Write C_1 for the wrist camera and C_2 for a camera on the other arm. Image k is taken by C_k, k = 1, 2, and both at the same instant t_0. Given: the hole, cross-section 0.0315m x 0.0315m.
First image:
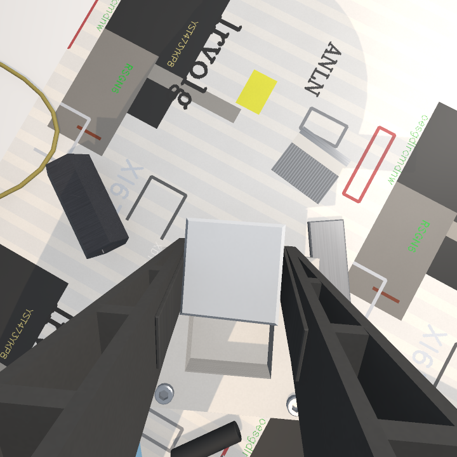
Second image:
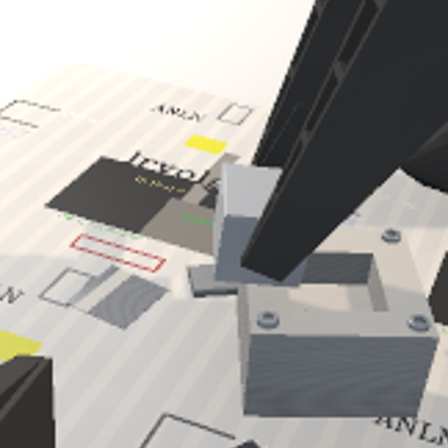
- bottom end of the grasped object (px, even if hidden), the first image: (240, 259)
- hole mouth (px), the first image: (230, 331)
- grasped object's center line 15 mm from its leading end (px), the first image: (235, 265)
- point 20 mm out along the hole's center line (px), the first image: (229, 349)
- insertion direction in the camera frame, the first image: [0.03, 0.06, 1.00]
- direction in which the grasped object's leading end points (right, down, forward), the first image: [0.13, -0.01, 0.99]
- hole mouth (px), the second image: (334, 279)
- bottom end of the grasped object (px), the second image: (254, 257)
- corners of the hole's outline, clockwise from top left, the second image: (282, 250), (373, 253), (389, 311), (290, 309)
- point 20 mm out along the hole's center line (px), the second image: (342, 228)
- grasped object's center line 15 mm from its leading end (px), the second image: (262, 220)
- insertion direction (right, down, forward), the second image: [-0.09, 0.75, 0.65]
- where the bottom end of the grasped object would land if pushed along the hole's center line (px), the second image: (253, 275)
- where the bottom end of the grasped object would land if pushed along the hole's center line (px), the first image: (239, 259)
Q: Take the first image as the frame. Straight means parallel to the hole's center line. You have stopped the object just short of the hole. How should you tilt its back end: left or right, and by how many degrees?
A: Right, 6°
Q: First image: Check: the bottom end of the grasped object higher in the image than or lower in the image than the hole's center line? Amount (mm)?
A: 26.4 mm higher
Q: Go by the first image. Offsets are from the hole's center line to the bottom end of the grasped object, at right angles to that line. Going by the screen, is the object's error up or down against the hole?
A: The error is up on the screen.
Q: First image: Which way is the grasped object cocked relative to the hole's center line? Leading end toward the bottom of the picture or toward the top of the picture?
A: up
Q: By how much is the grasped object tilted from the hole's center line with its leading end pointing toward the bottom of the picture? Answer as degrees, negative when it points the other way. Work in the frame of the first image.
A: -4
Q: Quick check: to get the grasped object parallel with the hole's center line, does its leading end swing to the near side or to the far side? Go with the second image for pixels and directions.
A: near side
